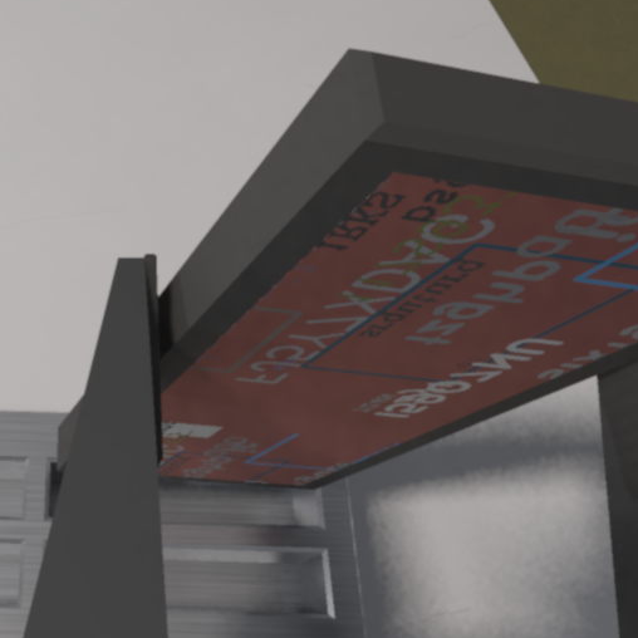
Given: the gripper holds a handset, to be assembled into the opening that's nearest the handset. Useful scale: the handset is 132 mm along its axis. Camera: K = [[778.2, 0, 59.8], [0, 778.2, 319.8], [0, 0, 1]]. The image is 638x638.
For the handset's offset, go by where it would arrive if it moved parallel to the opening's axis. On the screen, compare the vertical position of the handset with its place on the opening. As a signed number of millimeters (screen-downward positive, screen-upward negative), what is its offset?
-4.9 mm
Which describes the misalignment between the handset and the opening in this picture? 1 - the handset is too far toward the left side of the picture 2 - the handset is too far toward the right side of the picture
1
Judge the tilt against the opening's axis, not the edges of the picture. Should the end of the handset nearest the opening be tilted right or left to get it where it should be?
right
